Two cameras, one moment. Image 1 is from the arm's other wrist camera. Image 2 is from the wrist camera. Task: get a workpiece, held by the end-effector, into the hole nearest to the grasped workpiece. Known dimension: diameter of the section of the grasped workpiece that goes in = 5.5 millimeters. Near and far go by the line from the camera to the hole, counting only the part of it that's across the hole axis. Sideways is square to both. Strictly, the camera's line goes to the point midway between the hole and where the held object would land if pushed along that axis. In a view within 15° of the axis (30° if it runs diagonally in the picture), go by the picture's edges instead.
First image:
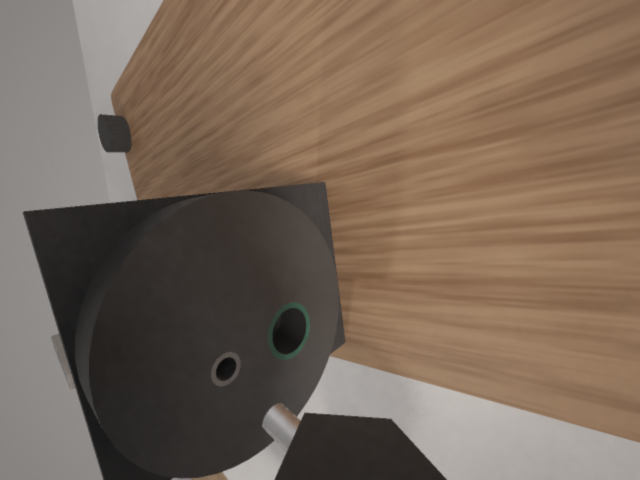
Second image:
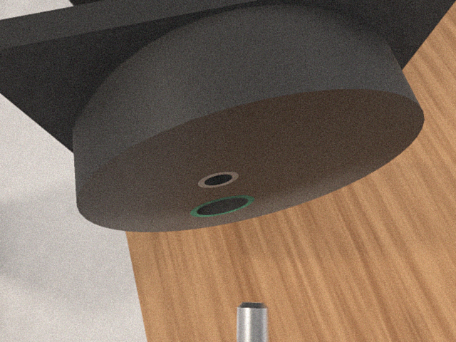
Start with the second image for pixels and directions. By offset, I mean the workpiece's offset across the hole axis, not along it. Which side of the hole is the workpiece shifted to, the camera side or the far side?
The camera side, 4.1 mm.

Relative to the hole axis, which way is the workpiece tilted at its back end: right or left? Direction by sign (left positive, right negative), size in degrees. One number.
14

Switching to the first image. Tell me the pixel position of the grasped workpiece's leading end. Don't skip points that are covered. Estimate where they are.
(270, 413)

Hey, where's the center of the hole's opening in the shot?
(226, 368)

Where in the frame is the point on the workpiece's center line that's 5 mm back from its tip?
(287, 429)

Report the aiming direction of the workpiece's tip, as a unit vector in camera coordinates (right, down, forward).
[-0.74, -0.26, 0.62]

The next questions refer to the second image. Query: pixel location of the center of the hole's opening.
(218, 179)

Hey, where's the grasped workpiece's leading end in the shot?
(252, 302)

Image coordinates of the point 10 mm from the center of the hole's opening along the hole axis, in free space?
(228, 225)

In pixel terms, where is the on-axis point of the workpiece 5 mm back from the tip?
(253, 334)

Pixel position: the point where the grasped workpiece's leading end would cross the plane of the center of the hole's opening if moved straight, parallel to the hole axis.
(221, 172)

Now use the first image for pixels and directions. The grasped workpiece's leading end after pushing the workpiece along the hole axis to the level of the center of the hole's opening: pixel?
(211, 374)

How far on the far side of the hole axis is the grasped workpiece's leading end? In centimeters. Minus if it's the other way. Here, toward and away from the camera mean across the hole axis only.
-0.31

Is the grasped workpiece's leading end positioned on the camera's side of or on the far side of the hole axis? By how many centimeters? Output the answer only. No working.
Camera's side, 0.31 cm
